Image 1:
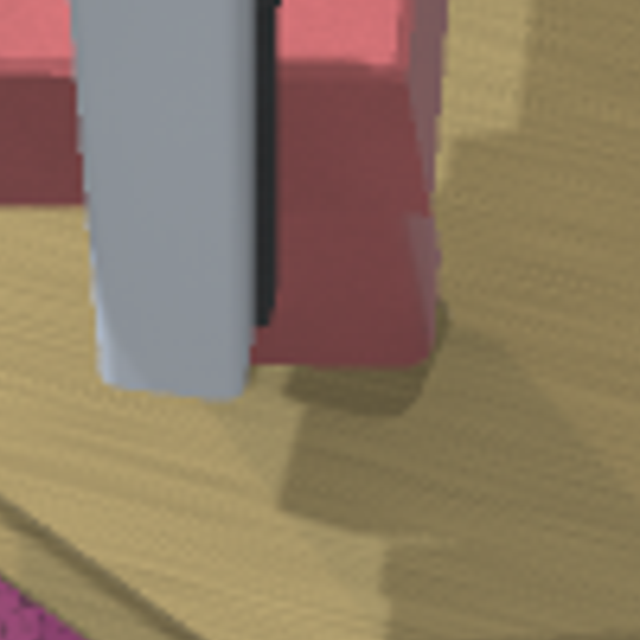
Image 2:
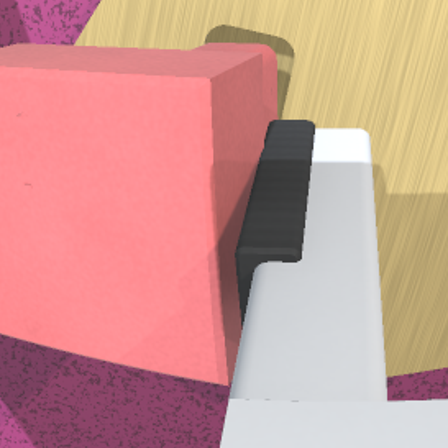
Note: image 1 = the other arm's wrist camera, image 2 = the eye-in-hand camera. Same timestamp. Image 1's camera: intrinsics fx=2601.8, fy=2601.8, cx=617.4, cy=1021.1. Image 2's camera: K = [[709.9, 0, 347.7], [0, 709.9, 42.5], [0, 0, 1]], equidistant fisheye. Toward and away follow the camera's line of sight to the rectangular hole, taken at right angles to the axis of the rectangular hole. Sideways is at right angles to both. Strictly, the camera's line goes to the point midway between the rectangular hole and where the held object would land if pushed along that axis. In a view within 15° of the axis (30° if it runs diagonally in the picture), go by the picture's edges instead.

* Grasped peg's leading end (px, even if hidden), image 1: (304, 301)
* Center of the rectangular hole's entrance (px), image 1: (296, 328)
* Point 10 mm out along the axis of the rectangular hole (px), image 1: (288, 261)
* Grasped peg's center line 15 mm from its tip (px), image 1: (281, 221)
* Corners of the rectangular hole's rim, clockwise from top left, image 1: (192, 233), (462, 299), (404, 428), (126, 359)
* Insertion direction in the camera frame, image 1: [-0.03, 0.48, 0.88]
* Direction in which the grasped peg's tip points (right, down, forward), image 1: [0.04, 0.29, 0.96]
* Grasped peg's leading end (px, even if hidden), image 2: (240, 110)
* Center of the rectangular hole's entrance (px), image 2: (238, 101)
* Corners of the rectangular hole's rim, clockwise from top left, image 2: (208, 20), (299, 41), (268, 177), (182, 157)
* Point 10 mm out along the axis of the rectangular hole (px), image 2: (232, 115)
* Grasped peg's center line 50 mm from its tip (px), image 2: (128, 187)
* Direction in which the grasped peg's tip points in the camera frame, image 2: [0.19, -0.14, 0.97]
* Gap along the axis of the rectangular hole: 3.4 mm
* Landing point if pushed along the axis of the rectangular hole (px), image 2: (242, 106)
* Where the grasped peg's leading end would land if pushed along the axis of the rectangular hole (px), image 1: (306, 324)
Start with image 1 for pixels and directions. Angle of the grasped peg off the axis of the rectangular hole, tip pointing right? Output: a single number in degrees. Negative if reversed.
+6
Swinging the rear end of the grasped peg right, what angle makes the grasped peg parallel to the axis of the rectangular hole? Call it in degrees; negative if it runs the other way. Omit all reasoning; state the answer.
+6
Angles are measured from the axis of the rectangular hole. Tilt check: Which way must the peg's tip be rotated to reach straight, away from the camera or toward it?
The tip must be rotated 12° toward the camera.
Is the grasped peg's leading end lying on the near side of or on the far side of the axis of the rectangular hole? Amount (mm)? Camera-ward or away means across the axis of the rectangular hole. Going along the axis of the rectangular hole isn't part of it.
Far side, 0.6 mm
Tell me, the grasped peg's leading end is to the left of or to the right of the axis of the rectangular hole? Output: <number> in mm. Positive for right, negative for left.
+1.2
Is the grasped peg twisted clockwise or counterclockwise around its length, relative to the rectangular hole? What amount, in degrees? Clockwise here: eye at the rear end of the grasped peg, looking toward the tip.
Counterclockwise, 14 degrees
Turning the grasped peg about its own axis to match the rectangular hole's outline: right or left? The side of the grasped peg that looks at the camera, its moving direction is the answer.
Left
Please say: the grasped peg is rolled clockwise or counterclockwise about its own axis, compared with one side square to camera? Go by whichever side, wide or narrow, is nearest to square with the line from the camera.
Clockwise
